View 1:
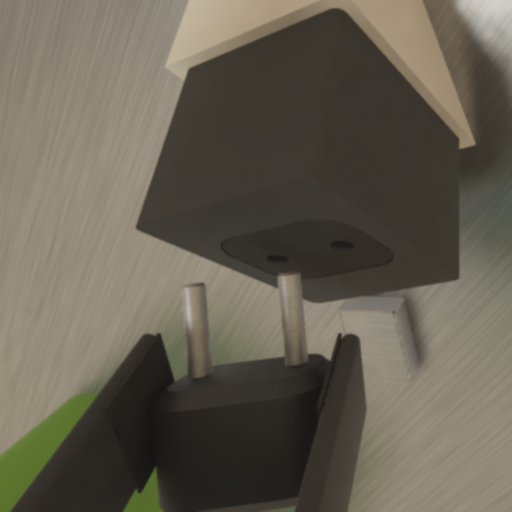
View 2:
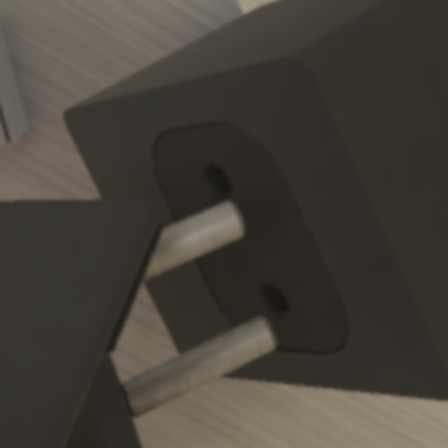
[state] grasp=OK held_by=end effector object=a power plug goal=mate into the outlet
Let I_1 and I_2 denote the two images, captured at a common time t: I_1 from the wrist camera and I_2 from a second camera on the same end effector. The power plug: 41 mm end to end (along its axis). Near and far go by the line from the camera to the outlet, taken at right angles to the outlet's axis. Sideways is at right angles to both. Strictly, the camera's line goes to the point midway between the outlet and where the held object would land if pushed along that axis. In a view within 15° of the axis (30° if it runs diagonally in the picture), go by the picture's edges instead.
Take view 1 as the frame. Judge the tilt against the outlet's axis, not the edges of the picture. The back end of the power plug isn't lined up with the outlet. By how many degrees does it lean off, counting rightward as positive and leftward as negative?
+15°

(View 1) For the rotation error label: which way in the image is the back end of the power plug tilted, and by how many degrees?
Right, 15°

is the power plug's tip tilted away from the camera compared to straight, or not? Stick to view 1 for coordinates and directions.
no

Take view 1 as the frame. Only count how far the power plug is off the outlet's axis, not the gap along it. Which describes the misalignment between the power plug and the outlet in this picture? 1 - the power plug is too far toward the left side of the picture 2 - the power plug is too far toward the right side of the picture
1

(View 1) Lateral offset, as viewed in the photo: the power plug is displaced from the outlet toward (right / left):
Left

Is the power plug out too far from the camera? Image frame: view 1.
No

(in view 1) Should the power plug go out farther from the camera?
Yes
